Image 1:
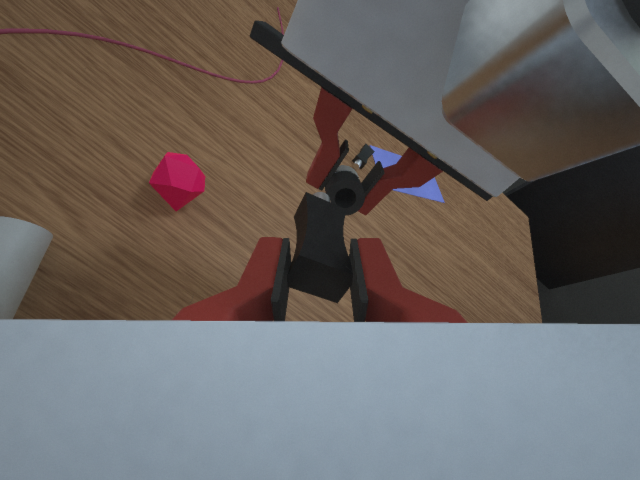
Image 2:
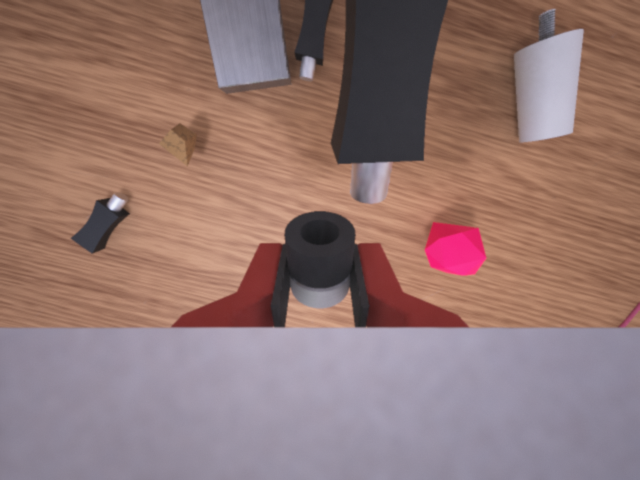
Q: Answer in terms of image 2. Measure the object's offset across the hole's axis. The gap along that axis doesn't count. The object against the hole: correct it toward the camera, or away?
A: toward the camera
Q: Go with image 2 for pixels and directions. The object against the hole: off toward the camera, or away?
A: away
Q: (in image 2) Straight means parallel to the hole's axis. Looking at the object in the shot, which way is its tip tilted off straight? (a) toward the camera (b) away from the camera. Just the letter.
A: a
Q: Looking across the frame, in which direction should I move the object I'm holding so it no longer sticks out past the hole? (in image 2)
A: To the left.
